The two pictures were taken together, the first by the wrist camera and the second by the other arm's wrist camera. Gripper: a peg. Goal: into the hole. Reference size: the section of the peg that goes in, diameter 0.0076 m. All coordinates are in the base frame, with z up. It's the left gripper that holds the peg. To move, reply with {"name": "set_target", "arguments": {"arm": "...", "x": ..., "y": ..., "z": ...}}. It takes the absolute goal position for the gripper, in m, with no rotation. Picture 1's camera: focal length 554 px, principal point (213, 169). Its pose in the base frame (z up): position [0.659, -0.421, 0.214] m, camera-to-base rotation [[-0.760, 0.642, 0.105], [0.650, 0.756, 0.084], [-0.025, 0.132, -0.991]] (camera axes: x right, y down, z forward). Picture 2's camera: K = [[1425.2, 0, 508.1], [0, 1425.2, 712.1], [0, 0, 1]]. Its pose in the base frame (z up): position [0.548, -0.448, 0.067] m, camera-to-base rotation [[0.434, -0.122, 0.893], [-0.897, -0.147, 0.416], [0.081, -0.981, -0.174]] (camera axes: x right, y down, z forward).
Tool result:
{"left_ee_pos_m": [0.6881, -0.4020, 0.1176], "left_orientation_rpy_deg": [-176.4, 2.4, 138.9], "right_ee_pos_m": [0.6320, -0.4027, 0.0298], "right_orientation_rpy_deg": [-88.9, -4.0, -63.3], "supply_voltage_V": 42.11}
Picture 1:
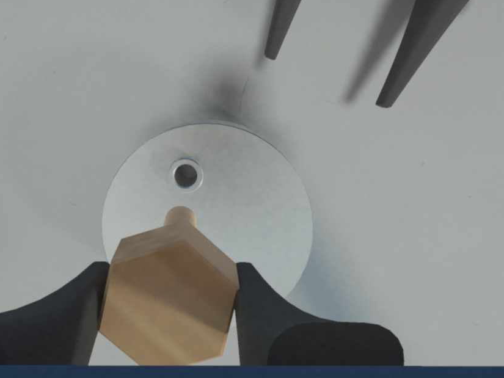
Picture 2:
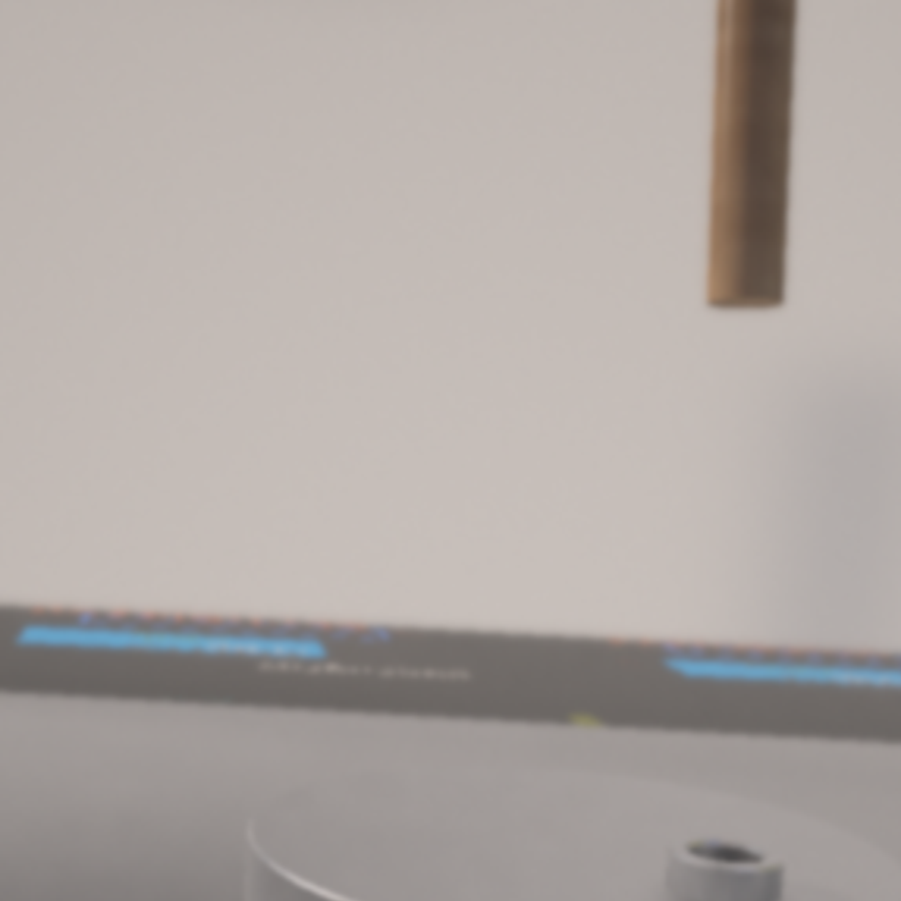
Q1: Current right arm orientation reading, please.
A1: [-88.9, -4.0, -63.3]
